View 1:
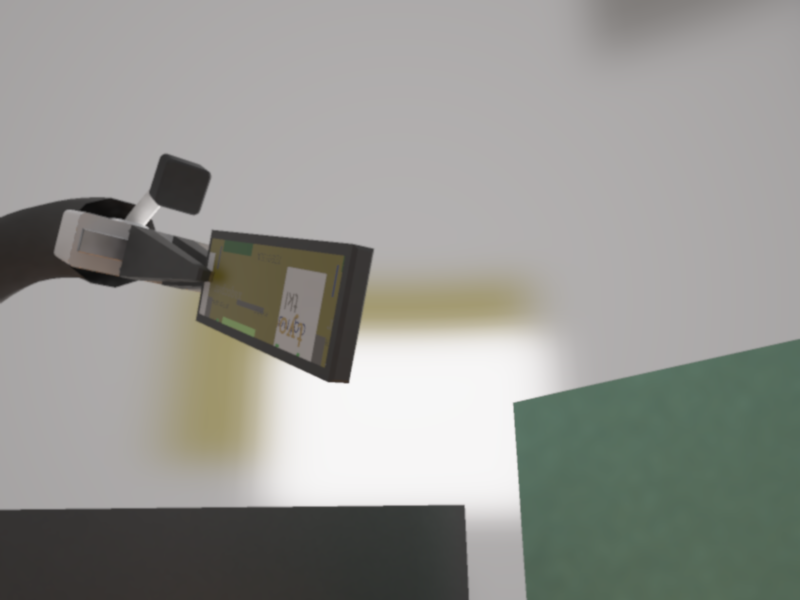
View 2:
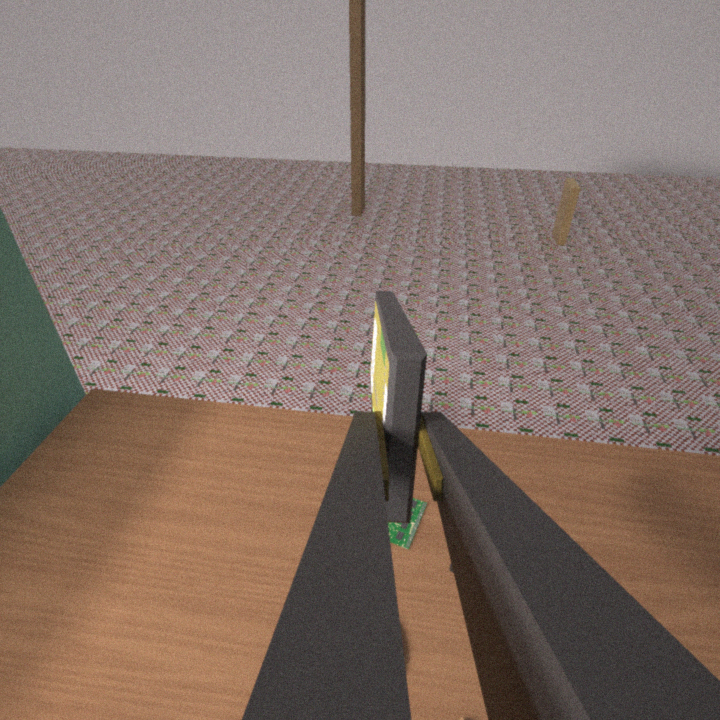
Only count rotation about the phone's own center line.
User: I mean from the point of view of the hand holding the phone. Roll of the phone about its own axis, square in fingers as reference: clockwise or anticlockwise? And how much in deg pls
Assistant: 3.5° clockwise

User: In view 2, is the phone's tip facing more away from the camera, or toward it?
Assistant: away

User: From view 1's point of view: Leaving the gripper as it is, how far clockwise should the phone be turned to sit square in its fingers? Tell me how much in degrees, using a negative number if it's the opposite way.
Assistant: 3.5

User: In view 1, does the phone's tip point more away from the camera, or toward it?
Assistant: toward

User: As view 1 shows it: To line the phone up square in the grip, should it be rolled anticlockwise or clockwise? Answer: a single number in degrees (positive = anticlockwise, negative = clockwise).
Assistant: -3.5

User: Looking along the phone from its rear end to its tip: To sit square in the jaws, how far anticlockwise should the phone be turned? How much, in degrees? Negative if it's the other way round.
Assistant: 3.5
